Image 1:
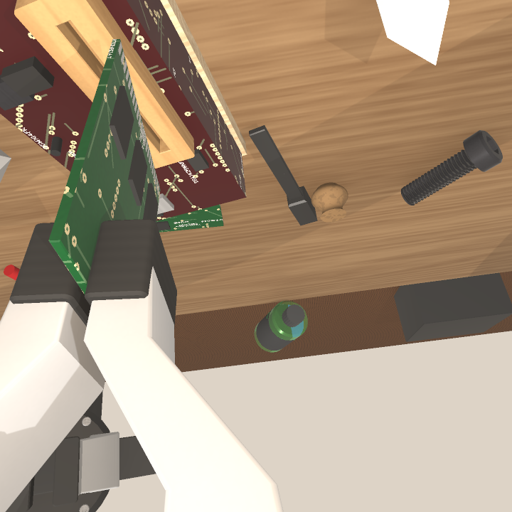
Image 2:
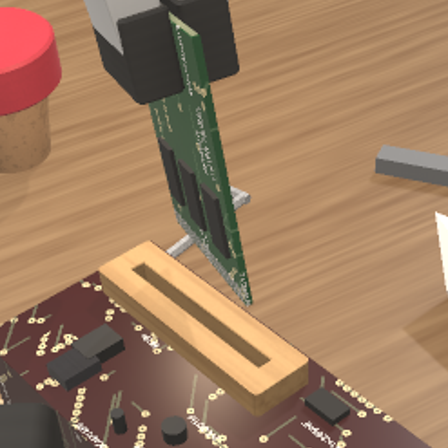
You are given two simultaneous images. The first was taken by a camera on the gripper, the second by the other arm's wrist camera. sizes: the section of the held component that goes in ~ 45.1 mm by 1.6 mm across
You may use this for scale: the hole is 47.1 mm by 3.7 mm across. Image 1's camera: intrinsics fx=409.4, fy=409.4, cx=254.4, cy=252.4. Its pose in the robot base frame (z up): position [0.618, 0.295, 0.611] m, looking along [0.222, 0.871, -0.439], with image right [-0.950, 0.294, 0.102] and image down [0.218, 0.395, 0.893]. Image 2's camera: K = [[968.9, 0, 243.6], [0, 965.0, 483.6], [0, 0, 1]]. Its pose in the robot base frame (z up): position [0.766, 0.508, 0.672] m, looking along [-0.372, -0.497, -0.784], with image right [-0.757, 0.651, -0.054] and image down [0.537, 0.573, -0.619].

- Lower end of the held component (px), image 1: (140, 126)
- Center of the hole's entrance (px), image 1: (123, 99)
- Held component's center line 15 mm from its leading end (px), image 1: (133, 166)
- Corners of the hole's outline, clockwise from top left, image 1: (56, 26), (70, 21), (170, 150), (159, 153)
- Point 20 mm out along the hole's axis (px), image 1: (120, 157)
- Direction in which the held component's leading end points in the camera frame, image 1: [-0.05, -0.81, 0.59]
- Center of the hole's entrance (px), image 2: (197, 311)
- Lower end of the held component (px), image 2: (212, 260)
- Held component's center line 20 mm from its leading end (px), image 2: (194, 178)
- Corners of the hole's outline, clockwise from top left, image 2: (131, 269), (143, 262), (270, 359), (258, 367)
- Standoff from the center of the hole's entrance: 12.0 mm
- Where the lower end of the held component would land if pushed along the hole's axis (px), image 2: (216, 300)
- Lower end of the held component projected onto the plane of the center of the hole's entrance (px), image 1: (141, 93)
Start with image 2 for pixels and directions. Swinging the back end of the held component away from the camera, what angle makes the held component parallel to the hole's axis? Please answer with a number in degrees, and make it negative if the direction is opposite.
-8.7
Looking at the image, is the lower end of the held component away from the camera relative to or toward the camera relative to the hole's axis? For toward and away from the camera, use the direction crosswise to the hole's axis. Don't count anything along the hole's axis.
Away
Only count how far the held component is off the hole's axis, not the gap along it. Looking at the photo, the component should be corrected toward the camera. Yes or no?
Yes
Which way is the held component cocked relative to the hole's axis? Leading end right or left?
Right
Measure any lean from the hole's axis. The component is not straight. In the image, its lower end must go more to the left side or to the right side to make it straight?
left
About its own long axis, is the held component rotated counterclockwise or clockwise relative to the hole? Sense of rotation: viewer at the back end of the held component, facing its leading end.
Clockwise
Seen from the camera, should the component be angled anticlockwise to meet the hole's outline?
Yes
